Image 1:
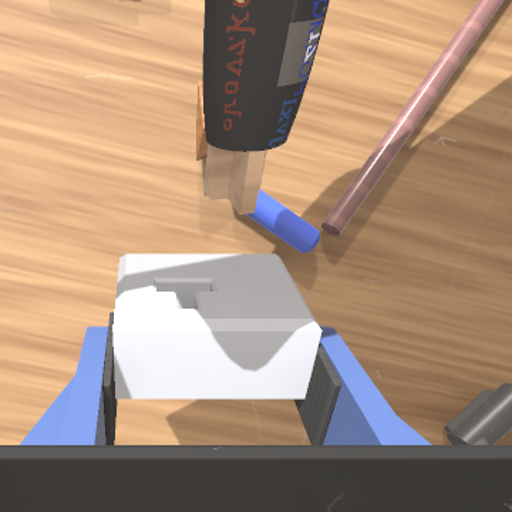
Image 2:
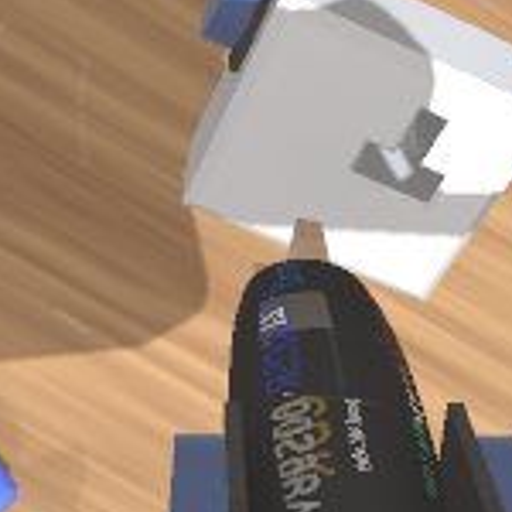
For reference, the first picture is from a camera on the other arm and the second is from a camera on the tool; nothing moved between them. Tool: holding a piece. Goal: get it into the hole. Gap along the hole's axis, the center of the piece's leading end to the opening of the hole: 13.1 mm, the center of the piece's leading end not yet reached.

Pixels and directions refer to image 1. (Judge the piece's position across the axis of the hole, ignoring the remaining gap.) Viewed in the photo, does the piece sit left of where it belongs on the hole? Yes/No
No
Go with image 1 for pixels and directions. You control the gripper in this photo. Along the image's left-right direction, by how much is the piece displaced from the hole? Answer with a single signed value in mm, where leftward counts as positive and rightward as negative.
-7.6 mm
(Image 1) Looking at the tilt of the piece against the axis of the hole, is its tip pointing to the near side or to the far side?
Far side
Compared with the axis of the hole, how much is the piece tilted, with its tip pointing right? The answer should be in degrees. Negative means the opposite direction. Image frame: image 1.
-1
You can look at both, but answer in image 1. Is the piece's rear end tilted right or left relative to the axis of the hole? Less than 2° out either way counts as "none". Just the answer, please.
none
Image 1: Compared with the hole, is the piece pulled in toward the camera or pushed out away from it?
Pushed out
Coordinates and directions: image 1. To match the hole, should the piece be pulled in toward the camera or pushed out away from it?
Pulled in
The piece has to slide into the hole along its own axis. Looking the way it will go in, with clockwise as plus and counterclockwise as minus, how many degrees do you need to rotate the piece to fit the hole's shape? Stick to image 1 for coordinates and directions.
+13°
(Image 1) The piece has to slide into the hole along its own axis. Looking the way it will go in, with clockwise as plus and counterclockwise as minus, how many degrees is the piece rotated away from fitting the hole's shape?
-13°
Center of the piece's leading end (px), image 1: (237, 201)
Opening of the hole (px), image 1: (185, 292)
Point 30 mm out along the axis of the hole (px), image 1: (196, 106)
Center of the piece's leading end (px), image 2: (298, 258)
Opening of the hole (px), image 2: (412, 154)
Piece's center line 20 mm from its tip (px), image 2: (314, 346)
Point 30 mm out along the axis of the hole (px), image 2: (430, 314)
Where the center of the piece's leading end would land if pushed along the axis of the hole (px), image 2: (299, 194)
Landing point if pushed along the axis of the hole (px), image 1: (229, 267)
